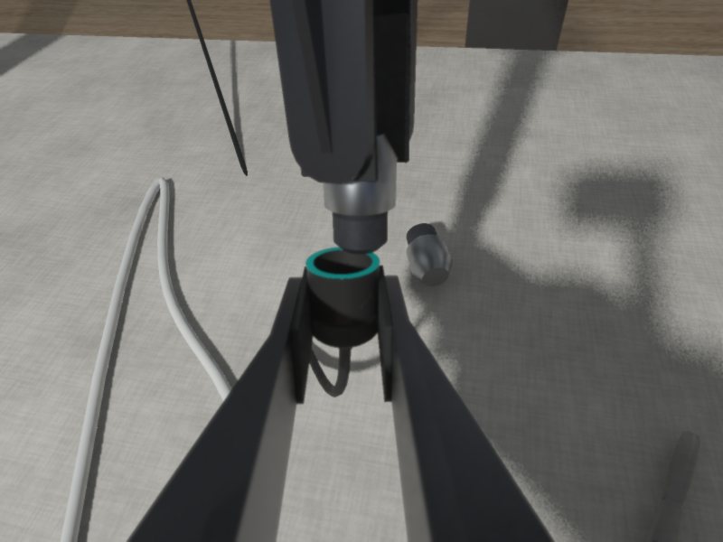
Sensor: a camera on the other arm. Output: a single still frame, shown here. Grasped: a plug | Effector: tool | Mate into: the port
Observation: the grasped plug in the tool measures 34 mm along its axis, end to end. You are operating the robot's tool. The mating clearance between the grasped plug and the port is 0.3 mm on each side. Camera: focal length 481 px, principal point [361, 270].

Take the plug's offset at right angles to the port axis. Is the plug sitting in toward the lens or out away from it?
out

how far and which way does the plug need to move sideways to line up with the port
5 mm left

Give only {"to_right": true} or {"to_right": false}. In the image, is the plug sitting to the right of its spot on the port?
{"to_right": true}
